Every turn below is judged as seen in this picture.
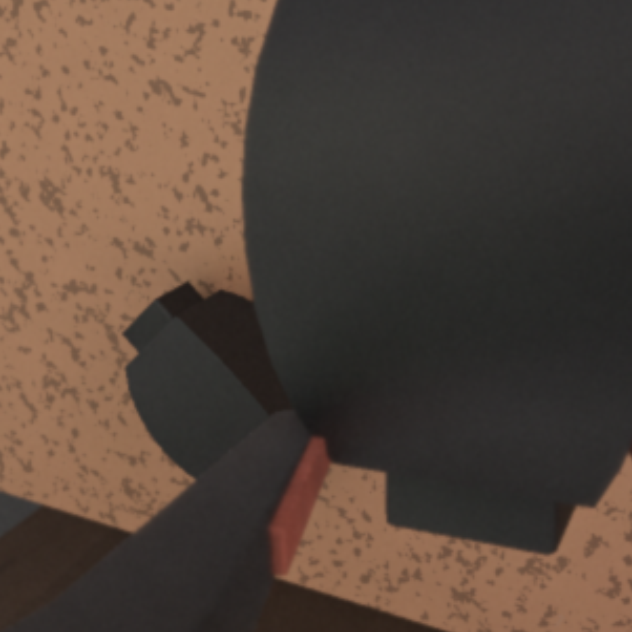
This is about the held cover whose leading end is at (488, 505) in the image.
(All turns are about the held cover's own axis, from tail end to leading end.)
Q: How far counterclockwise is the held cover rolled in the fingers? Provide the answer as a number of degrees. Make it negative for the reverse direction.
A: -18.4
